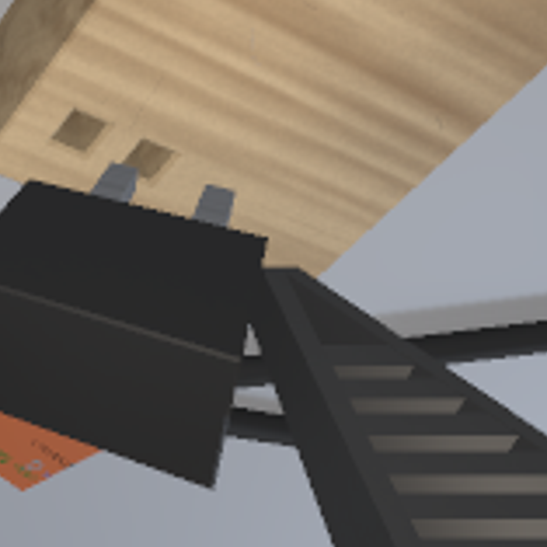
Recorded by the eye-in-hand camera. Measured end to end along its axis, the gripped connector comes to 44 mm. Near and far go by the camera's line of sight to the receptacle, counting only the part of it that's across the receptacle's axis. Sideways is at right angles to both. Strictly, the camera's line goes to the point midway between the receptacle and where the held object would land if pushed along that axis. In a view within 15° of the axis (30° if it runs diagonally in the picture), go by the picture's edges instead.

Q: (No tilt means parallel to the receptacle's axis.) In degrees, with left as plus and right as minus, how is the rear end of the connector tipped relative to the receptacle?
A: +18.9°
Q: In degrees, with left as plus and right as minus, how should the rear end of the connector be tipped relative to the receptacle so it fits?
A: -18.9°
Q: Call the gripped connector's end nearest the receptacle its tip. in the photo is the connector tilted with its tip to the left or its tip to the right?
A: right
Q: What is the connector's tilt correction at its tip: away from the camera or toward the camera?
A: The tip needs 27.4° toward the camera.
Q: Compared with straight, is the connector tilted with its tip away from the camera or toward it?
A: It's tilted with its tip away from the camera.
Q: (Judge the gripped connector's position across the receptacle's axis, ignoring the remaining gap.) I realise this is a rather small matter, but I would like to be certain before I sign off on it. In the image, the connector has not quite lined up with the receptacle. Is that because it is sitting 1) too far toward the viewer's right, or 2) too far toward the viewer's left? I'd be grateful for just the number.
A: 1
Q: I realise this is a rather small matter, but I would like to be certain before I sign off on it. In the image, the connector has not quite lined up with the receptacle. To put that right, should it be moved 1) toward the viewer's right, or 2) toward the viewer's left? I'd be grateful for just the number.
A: 2
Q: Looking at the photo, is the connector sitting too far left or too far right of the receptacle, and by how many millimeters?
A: Too far right, 5 mm
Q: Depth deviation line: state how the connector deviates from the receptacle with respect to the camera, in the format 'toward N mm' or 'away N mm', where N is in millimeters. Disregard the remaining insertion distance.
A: toward 3 mm
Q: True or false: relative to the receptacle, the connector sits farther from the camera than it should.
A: False
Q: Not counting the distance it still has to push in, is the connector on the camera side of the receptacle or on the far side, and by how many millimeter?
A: On the camera side, 3 mm.
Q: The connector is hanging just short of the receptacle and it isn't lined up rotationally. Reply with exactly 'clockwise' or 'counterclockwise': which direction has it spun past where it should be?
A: counterclockwise
